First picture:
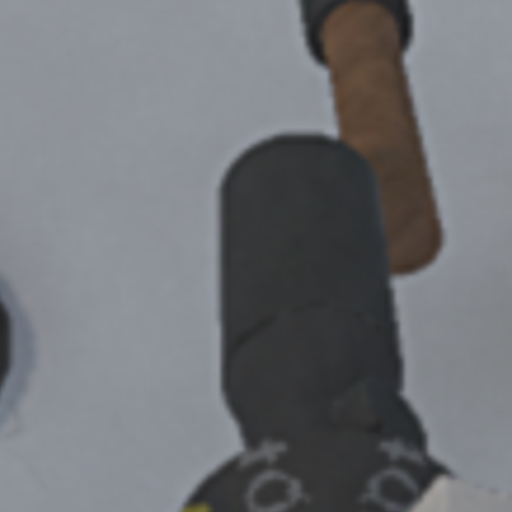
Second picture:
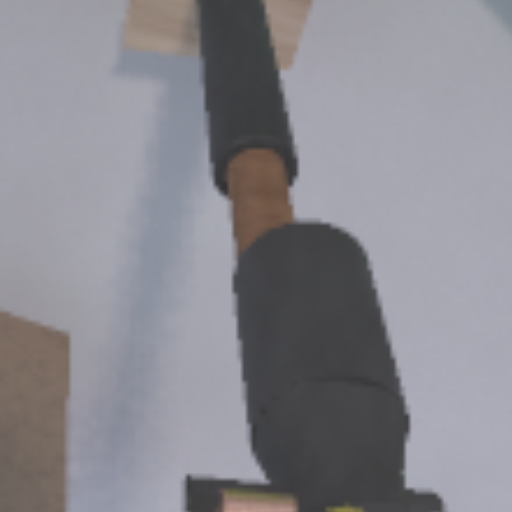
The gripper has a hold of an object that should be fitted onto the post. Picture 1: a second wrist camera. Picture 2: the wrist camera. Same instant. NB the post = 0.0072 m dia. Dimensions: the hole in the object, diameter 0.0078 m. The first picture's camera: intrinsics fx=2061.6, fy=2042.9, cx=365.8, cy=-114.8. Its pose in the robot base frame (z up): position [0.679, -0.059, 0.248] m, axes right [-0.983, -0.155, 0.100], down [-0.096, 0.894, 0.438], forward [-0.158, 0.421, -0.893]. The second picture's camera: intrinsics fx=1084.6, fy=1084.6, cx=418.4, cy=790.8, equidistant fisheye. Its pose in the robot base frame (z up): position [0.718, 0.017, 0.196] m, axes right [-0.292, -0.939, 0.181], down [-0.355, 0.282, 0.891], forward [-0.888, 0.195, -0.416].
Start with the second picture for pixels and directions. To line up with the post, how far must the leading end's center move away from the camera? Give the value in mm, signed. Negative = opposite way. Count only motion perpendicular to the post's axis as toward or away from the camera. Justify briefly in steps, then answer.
The second picture: leading end at (301, 275), post at (282, 342)
The first picture: leading end at (298, 197), post at (400, 240)
Let g be the gap along the axis, d the offset away from the second picture's camera, and s the offset to the right in the second picture
s ≈ 2.9 mm
In the second picture it looks -6.1 mm out along the axis: 0.65 g + 0.76 d - 0.01 s = -6.1
In the first picture it looks -7.1 mm across the axis (right is positive): 0.84 d + 0.55 s = -7.1
Solving: g = 2.8 mm, d = -10.4 mm
So: +10.4
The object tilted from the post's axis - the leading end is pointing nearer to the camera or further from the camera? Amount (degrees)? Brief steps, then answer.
If it were straight, the object would be seen about 37° from end-on
It's seen about 36° from end-on
Its back end leans 37 - 36 = 1° nearer to the camera, so its leading end points further from the camera
So: Further, 1 degree
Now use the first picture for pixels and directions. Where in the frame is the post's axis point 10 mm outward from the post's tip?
(415, 317)
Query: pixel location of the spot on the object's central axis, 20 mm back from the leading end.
(311, 359)
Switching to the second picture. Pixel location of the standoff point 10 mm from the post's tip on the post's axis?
(293, 409)
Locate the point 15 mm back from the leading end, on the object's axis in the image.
(319, 377)
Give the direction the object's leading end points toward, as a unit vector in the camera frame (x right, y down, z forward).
[-0.17, -0.88, 0.44]
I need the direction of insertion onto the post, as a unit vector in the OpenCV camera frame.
[-0.18, -0.89, 0.42]
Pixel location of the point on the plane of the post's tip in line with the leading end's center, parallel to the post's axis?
(298, 258)
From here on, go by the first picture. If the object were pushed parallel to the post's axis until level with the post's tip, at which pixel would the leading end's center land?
(296, 177)
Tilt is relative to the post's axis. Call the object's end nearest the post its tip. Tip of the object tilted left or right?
Right
